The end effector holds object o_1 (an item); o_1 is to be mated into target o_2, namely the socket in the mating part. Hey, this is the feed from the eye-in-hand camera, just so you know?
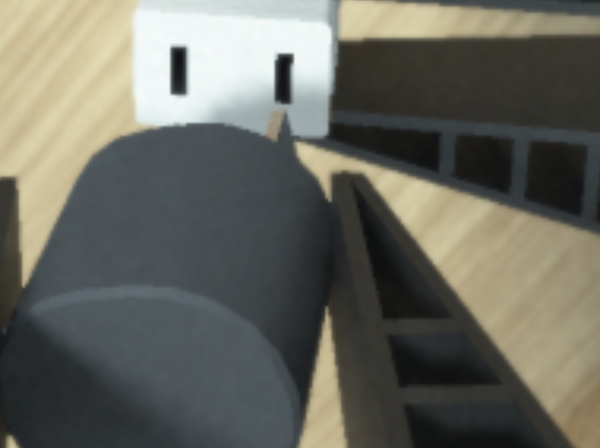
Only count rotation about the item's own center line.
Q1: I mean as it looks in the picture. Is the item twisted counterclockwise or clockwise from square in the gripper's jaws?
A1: counterclockwise
